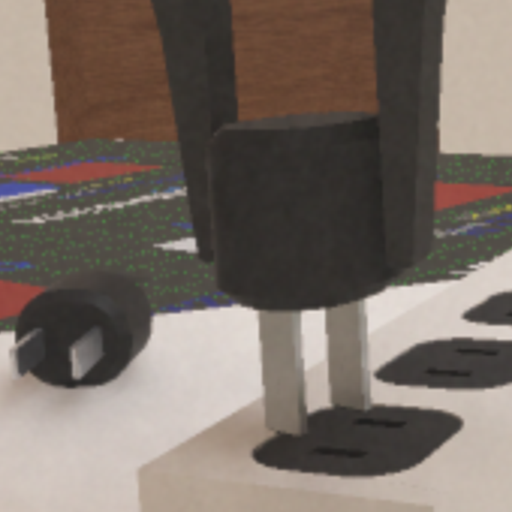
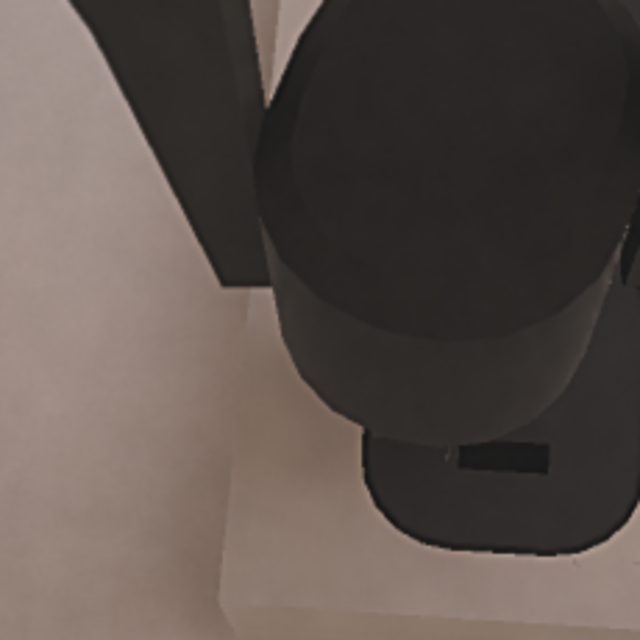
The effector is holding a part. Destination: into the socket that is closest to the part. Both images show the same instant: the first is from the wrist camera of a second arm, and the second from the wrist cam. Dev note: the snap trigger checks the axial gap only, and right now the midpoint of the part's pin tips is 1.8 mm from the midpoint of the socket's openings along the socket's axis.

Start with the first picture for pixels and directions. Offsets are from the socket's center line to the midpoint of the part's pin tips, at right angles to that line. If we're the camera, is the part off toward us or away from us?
away from us
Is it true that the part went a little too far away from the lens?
Yes
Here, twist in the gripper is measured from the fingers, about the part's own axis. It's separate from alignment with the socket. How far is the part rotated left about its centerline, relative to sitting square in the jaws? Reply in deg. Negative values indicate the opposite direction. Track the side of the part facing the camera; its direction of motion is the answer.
+20
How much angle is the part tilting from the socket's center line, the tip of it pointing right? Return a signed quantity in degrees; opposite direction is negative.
0
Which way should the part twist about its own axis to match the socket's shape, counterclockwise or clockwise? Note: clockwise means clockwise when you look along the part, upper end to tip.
Counterclockwise
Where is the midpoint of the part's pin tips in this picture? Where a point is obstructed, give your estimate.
(319, 420)
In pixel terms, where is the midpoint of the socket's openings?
(359, 437)
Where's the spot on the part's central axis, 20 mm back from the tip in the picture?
(310, 275)
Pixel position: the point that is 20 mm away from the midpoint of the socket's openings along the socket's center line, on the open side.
(351, 290)
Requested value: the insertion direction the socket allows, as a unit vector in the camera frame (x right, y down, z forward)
[0.06, 0.98, 0.19]
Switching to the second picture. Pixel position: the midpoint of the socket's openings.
(507, 383)
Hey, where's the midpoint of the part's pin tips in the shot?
(439, 373)
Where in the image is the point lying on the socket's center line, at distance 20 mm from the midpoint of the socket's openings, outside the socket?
(528, 282)
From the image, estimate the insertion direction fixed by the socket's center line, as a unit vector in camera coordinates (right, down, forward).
[0.01, 0.29, 0.96]
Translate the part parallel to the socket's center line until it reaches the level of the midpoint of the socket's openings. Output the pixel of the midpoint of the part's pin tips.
(438, 381)
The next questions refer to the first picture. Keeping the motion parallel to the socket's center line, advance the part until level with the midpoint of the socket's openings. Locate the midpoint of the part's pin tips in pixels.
(320, 433)
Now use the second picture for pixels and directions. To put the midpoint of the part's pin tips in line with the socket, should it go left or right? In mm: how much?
5.7 mm right
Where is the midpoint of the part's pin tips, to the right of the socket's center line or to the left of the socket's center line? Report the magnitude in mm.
5.7 mm left
